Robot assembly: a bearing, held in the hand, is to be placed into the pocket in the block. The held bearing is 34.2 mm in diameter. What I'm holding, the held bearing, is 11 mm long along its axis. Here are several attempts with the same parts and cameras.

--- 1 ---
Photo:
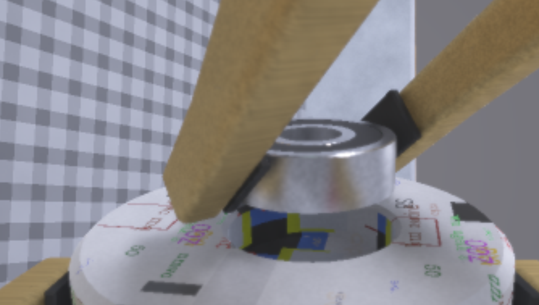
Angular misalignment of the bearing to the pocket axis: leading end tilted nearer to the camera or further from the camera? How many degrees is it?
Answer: 0 degrees

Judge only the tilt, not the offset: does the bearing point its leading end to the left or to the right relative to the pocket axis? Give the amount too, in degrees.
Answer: 0 degrees

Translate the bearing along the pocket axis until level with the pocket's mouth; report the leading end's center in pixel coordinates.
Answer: (311, 222)

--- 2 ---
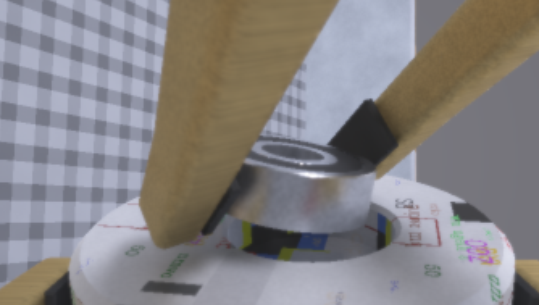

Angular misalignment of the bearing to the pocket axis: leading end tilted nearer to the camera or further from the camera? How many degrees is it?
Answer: 3 degrees nearer

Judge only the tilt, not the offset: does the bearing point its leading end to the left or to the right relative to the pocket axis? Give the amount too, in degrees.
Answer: 10 degrees left

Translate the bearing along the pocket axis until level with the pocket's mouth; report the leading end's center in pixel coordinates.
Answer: (285, 226)

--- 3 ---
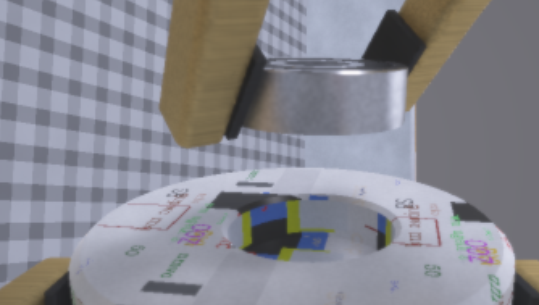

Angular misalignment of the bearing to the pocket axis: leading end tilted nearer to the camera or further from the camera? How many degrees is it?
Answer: 1 degree nearer

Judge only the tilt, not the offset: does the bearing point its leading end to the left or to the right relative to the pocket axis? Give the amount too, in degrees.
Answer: 2 degrees left

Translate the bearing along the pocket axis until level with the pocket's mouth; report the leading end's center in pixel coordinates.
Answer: (316, 226)

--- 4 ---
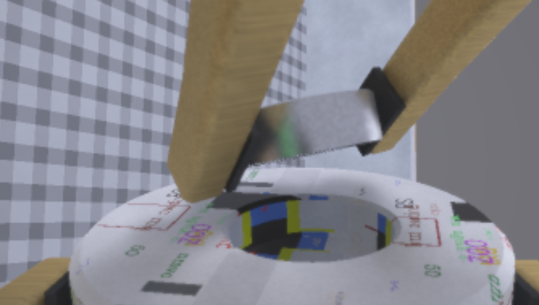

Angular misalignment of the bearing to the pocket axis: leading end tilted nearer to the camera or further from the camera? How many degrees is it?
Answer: 16 degrees nearer

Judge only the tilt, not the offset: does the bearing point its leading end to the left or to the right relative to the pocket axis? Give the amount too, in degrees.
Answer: 11 degrees right

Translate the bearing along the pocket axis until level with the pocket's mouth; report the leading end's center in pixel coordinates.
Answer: (306, 209)

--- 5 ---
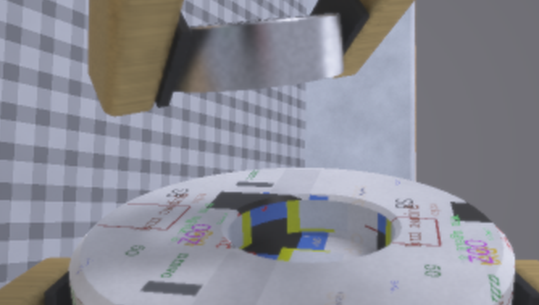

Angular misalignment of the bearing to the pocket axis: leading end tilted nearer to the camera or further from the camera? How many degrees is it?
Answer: 1 degree nearer

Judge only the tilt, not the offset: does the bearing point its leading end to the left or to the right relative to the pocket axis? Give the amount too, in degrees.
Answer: 4 degrees right

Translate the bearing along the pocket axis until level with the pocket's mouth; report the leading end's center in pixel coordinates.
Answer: (259, 228)

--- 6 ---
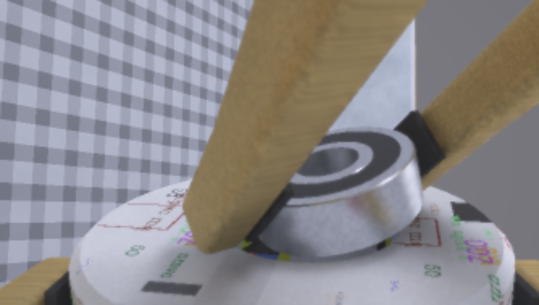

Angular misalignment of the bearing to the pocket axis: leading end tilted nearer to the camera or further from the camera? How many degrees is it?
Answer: 8 degrees further

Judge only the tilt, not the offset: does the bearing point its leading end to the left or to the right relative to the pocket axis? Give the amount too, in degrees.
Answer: 13 degrees right

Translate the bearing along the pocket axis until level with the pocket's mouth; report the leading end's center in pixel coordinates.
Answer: (337, 228)

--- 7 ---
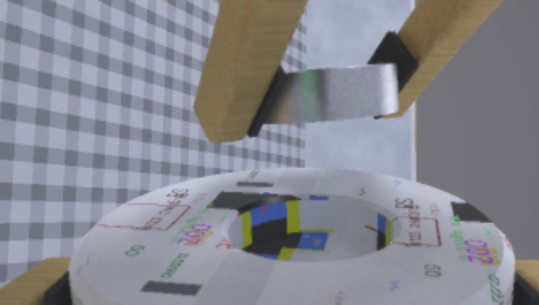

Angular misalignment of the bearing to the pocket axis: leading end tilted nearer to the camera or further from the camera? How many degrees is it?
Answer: 7 degrees nearer

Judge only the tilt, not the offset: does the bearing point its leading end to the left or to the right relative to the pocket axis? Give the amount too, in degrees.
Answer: 4 degrees right

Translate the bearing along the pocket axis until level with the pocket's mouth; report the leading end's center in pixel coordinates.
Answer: (324, 195)

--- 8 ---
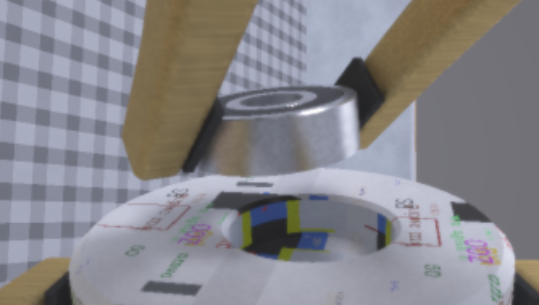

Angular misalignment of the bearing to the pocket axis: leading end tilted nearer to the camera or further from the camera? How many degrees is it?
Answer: 1 degree further

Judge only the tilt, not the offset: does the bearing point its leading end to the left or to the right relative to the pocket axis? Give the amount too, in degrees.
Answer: 5 degrees right

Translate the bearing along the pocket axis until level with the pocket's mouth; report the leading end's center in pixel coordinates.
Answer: (278, 220)
